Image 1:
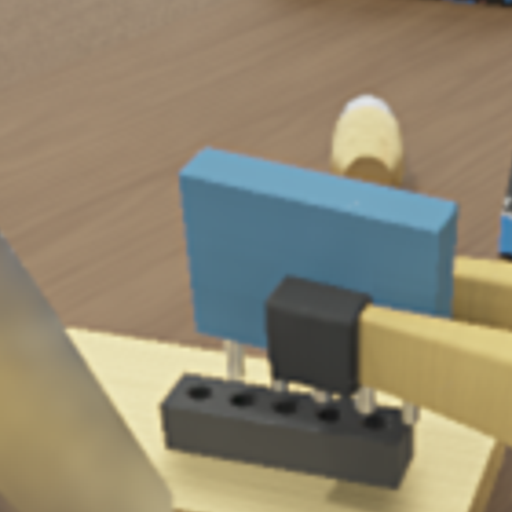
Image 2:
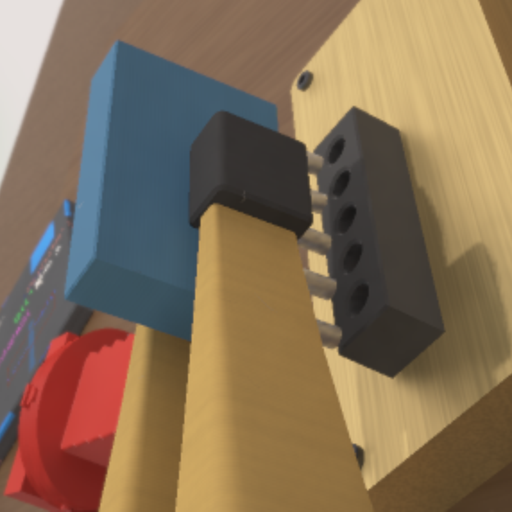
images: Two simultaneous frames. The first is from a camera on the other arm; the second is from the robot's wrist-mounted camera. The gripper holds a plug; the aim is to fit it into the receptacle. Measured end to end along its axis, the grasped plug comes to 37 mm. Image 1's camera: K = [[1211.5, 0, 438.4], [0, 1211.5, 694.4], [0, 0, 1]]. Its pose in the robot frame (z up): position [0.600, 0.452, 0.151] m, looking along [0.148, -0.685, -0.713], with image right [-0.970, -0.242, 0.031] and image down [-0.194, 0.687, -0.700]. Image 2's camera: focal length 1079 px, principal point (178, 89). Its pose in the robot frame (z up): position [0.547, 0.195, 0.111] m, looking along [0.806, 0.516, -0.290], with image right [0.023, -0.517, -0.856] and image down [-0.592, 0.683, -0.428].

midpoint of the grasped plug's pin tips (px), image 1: (322, 396)
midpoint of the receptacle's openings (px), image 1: (287, 405)
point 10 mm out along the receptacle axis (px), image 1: (283, 353)
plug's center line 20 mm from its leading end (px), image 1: (320, 291)
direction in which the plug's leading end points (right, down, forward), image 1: [-0.05, 0.65, 0.76]
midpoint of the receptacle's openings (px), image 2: (344, 218)
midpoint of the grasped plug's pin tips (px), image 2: (325, 245)
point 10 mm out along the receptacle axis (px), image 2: (289, 191)
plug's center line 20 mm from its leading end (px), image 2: (203, 199)
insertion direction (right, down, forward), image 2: [0.86, 0.43, 0.29]
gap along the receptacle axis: 3.6 mm
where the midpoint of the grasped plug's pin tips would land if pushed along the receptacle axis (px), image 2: (345, 254)
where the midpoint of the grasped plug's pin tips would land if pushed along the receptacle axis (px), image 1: (323, 414)

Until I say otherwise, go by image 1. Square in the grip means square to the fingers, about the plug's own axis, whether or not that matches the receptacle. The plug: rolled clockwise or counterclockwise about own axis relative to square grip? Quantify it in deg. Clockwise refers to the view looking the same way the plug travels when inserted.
0 degrees

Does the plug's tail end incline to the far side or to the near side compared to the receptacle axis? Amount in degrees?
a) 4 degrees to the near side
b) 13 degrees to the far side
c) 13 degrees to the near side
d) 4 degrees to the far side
a

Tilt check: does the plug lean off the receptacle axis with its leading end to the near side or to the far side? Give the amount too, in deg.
4 degrees to the far side

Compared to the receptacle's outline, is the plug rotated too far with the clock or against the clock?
with

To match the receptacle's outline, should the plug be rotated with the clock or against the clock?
against

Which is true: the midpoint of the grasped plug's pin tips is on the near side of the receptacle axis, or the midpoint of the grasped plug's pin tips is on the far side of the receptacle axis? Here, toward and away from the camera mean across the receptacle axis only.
near side

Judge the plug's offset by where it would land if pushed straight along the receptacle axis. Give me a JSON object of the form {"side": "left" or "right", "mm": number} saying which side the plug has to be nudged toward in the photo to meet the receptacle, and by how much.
{"side": "left", "mm": 6.2}

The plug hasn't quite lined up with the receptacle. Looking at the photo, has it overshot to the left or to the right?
It has overshot to the right.

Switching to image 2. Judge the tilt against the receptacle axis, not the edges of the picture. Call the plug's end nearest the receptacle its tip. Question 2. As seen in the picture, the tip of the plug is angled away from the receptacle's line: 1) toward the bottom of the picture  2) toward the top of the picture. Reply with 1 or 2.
2

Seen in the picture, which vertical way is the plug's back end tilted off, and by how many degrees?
Down, 4°
